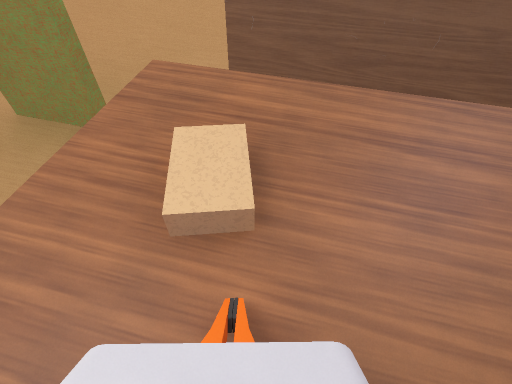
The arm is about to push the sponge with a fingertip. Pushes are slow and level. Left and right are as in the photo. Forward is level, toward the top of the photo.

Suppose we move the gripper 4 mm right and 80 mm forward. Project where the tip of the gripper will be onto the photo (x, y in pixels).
[244, 198]

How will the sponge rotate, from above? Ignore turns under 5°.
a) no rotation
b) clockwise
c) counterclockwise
c

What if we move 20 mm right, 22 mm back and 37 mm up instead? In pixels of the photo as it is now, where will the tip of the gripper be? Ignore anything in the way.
[273, 322]

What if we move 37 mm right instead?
[298, 304]
